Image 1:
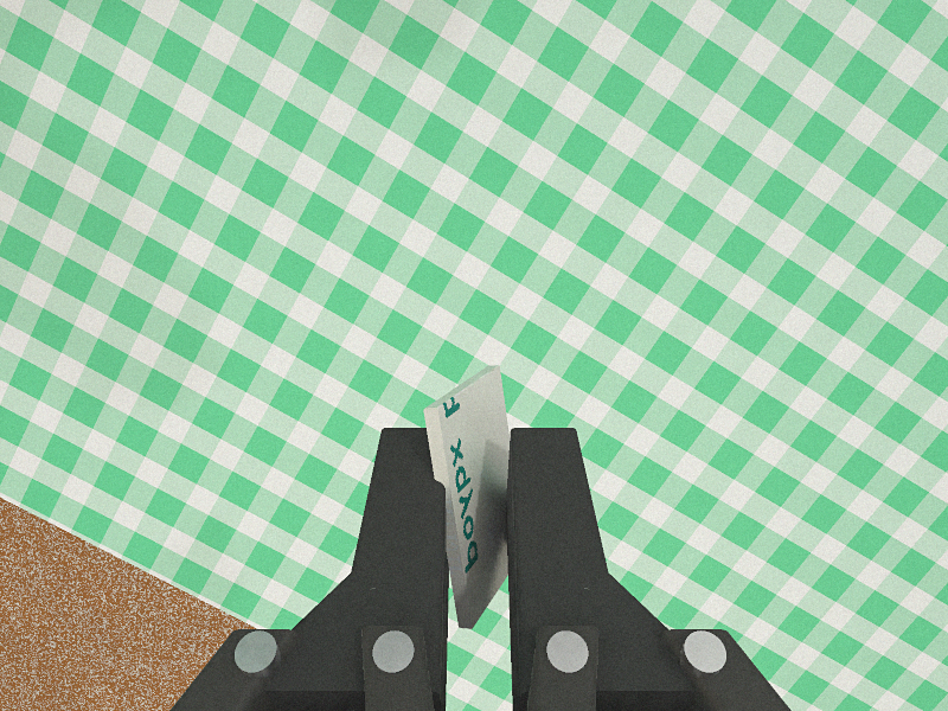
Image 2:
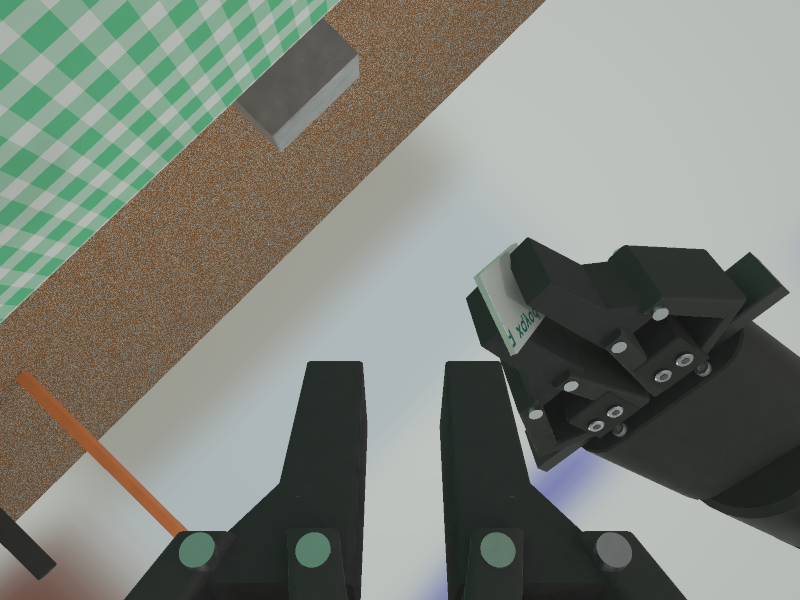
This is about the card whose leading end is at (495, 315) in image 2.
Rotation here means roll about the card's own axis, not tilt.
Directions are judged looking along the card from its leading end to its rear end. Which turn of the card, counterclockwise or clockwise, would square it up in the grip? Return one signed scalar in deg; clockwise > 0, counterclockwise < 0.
-22

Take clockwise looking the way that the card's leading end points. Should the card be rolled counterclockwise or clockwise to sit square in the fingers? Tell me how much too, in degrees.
Clockwise, 22 degrees
